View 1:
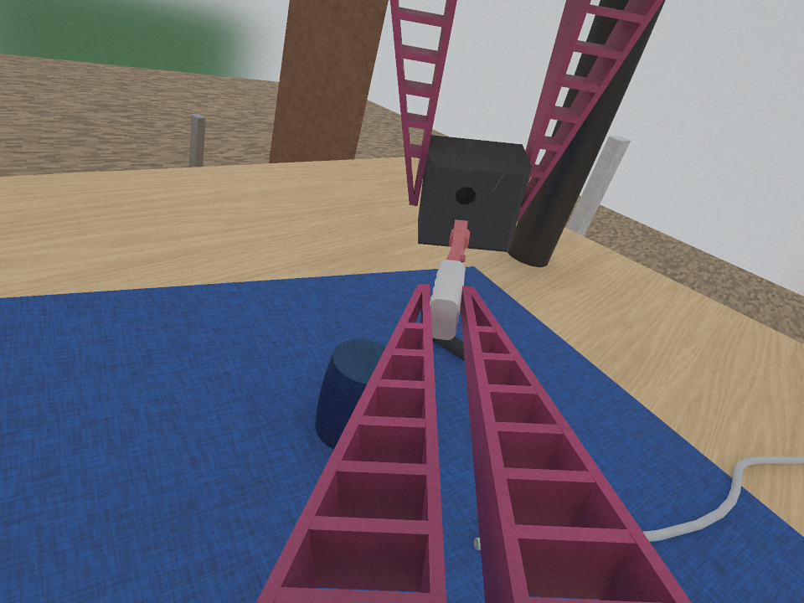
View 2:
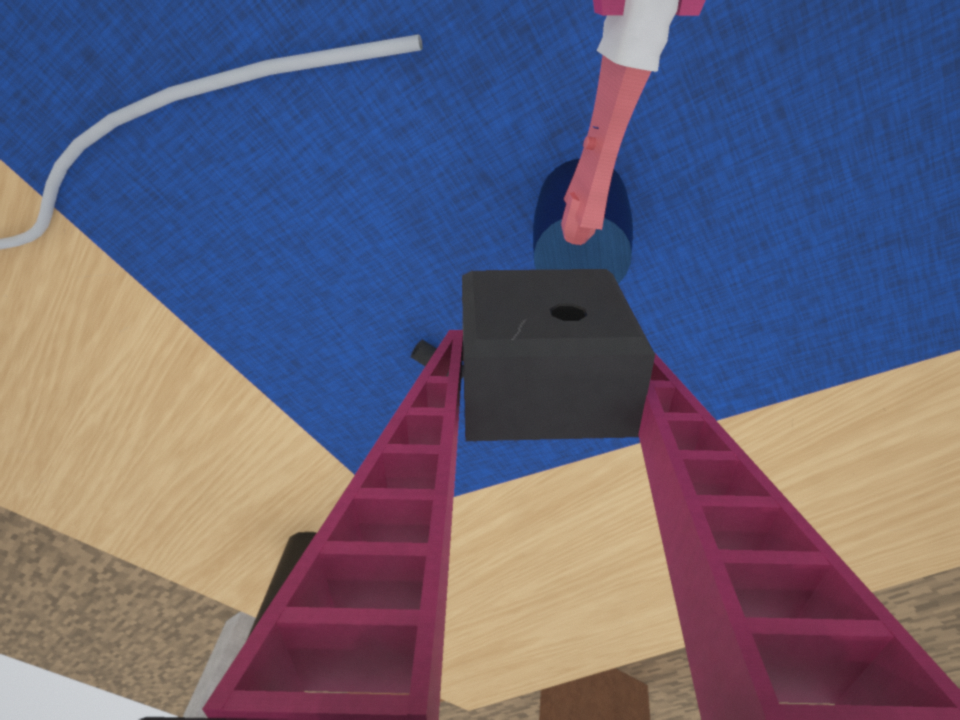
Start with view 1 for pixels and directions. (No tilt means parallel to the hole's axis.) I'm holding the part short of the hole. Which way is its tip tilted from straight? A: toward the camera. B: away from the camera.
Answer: B
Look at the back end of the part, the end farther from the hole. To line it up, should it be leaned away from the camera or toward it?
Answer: Away
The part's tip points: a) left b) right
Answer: b
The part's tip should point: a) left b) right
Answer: a
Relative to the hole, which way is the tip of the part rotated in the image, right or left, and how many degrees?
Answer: Right, 8 degrees
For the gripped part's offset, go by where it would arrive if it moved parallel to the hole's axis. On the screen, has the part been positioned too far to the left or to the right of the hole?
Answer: It has been positioned too far to the left.
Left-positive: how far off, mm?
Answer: 2.9 mm
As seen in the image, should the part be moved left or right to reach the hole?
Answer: Right
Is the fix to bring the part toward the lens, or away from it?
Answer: Toward the lens, 5.8 mm.
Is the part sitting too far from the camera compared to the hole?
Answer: Yes
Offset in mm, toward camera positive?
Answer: -5.8 mm
